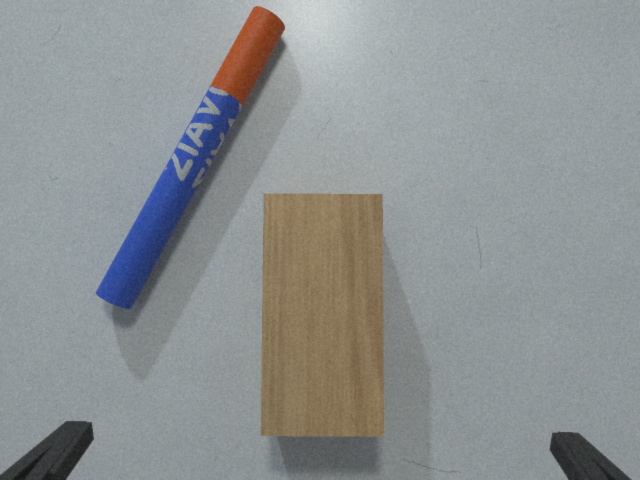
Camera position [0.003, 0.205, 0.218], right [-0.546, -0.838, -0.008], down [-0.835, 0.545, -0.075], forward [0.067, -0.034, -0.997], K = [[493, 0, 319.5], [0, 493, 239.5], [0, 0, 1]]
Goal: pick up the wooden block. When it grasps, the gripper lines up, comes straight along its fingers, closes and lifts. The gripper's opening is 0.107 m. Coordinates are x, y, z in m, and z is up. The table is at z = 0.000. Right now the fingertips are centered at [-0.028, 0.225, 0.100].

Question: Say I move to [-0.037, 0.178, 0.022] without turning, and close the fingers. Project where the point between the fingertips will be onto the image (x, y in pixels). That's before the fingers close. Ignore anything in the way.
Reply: [436, 324]

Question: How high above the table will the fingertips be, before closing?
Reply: 0.022 m

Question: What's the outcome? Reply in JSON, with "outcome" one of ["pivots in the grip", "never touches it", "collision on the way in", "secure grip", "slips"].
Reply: {"outcome": "collision on the way in"}
